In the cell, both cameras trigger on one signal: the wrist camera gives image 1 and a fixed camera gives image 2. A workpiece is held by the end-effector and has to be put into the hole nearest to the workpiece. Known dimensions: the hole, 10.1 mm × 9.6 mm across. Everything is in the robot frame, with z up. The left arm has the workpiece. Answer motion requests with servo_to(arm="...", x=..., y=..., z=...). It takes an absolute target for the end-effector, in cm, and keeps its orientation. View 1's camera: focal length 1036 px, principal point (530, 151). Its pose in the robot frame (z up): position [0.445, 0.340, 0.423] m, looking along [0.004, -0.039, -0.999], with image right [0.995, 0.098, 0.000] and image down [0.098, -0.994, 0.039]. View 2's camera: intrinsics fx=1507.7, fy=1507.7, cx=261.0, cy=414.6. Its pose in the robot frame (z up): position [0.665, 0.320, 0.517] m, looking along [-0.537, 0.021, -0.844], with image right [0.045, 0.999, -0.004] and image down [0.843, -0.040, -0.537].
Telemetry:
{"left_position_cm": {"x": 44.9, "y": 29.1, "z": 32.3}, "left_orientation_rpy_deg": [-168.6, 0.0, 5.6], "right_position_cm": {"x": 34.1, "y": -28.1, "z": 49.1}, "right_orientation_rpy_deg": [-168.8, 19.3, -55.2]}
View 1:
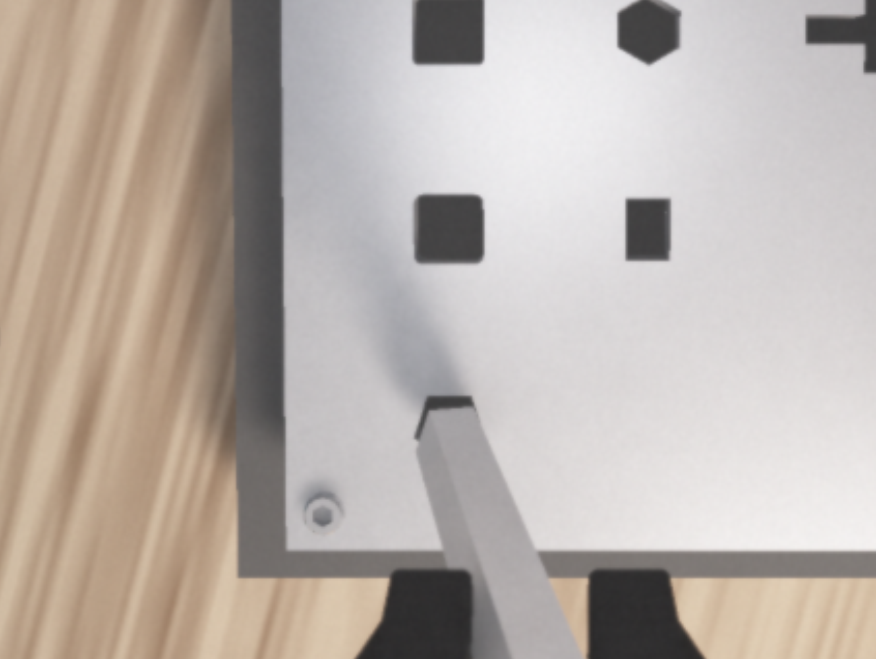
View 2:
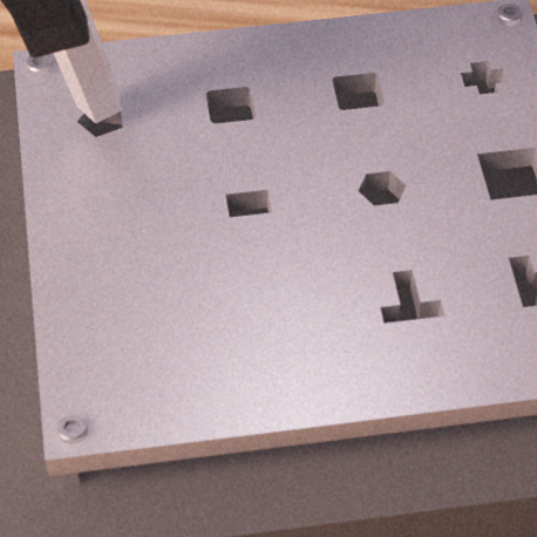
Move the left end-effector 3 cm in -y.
servo_to(arm="left", x=44.9, y=26.1, z=32.3)
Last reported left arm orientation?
[-168.6, 0.0, 5.6]
